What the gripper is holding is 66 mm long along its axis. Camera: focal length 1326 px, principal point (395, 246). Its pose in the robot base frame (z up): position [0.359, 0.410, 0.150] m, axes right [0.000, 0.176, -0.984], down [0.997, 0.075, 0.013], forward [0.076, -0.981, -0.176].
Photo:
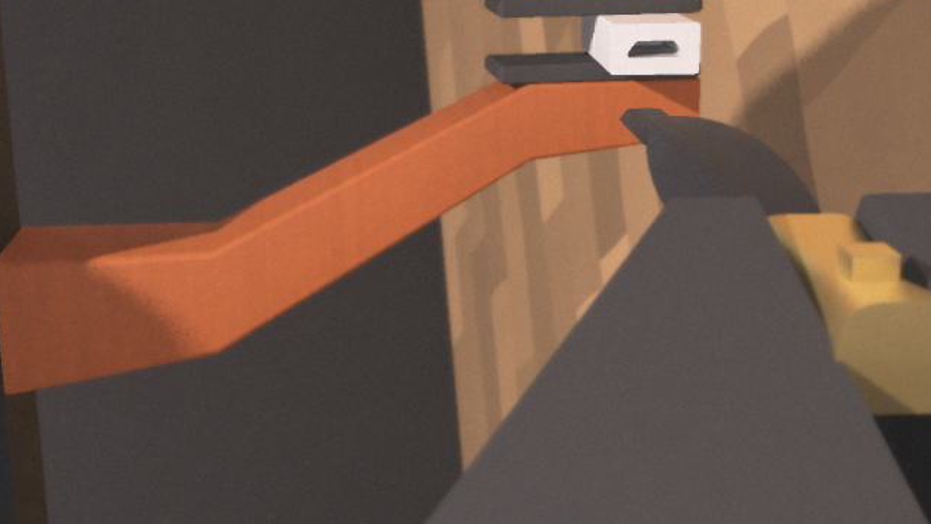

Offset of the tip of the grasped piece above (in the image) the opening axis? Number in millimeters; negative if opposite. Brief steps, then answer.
Tip at (640, 111), opening at (655, 49)
Gap along the axis ≈ 0.2 mm
Pushed straight in, it lands at (640, 110)
Its miss has a component of 61.8 px down in the image
Scale that way ≈ 10.82 px/mm
Offset = 61.8 / 10.82 = 5.7 mm
Answer: -5.7

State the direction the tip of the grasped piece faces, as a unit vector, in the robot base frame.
[-0.19, -0.97, -0.17]

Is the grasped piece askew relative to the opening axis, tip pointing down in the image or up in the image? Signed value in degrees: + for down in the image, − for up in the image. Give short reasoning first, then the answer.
Tip at (640, 111)
50 mm back along its center line: (802, 258)
If it were straight, that would be at (780, 248)
The difference has a component of 10.4 px down in the image
At about 17.18 px/mm, that's 10.4 / 17.18 = 0.6 mm
Its back end leans asin(0.6 / 50) = 1° that way, so its tip points up in the image
Answer: -1

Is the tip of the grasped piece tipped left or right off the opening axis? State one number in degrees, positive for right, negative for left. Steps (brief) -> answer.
Tip at (640, 111)
50 mm back along its center line: (802, 258)
If it were straight, that would be at (780, 248)
The difference has a component of 22.9 px right
At about 17.84 px/mm, that's 22.9 / 17.84 = 1.3 mm
Its back end leans asin(1.3 / 50) = 1° that way, so its tip points left
Answer: -1

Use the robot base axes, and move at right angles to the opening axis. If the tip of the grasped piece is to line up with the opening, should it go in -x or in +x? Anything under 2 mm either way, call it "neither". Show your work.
Move right ≈ 1.1 mm, along [0.00, 0.20, -0.98]
Move down in the image ≈ -5.7 mm, along [0.98, -0.18, -0.03]
x: 1.1 × 0.0 + -5.7 × 0.98 = -5.6 mm
Answer: -x

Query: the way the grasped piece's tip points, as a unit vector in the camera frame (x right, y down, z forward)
[0.00, -0.27, 0.96]
